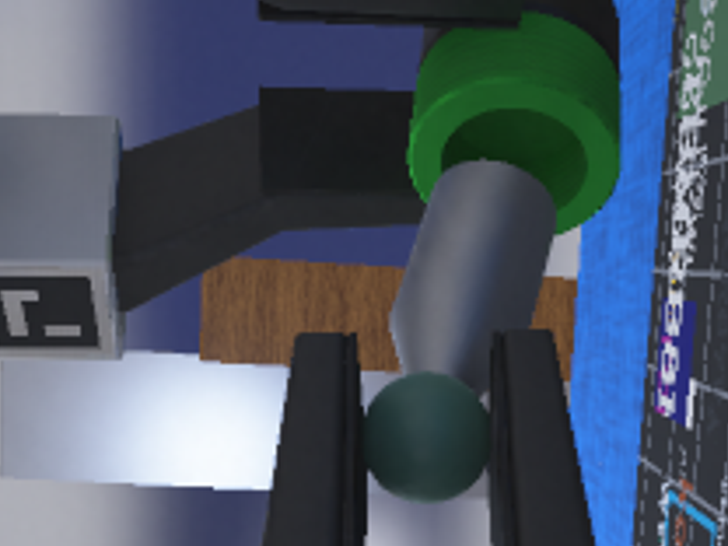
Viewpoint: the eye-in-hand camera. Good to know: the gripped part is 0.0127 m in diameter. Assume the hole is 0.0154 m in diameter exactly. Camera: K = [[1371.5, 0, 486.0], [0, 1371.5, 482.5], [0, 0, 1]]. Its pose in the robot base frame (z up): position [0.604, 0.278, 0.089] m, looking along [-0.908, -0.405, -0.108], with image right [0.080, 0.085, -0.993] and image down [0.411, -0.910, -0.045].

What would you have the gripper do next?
Tilt the gripped part's rear end 9° right, pivoting on its leading end. Move the gripped part 1.7 mm right and 2.7 mm away from the camera. Then push it straight in.
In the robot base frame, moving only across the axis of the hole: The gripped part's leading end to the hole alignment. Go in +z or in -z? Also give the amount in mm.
-z, 1.9 mm
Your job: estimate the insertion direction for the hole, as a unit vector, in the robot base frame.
[-0.86, 0.51, -0.08]
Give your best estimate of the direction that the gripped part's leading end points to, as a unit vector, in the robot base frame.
[-0.84, 0.50, -0.23]
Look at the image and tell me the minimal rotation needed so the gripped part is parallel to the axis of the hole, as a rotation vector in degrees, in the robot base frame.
[4, 7, 0]
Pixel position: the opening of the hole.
[513, 166]
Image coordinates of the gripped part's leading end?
[494, 207]
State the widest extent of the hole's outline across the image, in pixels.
146 px
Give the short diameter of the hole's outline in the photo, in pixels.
112 px
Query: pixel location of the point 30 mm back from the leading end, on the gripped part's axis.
[425, 441]
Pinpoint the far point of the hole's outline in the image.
[510, 220]
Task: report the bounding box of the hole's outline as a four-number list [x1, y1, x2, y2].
[441, 107, 587, 220]
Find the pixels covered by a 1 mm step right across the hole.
9.6
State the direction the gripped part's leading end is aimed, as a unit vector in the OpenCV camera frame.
[0.20, -0.79, 0.58]
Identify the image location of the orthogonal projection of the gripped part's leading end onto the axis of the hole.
[510, 229]
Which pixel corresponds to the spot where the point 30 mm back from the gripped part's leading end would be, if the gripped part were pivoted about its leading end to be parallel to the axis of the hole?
[477, 450]
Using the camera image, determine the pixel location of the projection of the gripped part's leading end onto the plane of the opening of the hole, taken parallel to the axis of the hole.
[498, 145]
